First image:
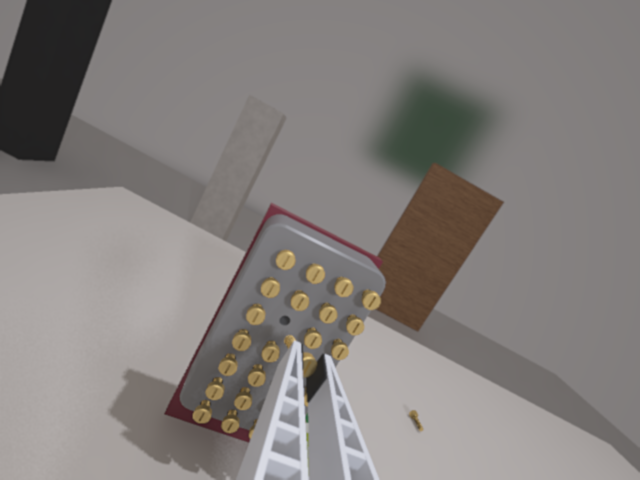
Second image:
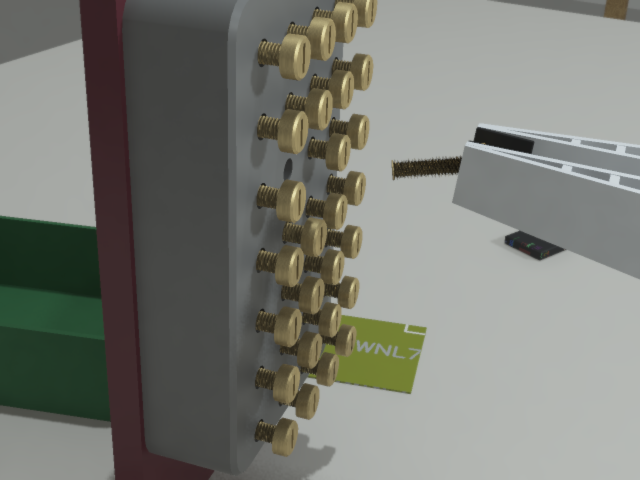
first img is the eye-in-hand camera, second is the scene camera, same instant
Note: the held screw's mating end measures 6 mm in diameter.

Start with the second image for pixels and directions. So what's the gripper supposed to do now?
Tilt the held screw's tail end 14 deg down in the image and 12 deg closer to the camera, pivoting on its leading end. Shift the held screw 5.1 mm down in the image and 3.3 mm farther from the camera. Then push it straight in.
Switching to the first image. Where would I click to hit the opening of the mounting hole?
(284, 320)
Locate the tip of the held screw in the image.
(288, 339)
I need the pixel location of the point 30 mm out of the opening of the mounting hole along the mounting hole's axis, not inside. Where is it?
(285, 347)
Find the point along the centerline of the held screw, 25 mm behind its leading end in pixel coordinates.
(305, 366)
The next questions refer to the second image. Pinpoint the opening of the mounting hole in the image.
(288, 170)
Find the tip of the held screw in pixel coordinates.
(392, 170)
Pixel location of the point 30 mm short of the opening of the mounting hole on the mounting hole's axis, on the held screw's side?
(386, 187)
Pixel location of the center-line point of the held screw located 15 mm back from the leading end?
(445, 166)
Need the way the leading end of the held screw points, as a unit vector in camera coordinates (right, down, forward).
[-0.99, 0.06, 0.10]
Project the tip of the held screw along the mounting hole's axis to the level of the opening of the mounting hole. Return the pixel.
(287, 152)
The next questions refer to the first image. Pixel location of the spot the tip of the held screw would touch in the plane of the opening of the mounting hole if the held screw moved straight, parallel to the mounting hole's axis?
(287, 312)
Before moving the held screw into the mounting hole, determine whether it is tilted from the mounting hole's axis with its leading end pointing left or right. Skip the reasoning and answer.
left
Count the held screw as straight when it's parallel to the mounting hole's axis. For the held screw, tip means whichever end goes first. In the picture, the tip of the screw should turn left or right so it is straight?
right
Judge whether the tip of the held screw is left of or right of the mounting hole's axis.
right
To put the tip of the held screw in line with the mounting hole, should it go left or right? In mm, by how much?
left, 2.0 mm
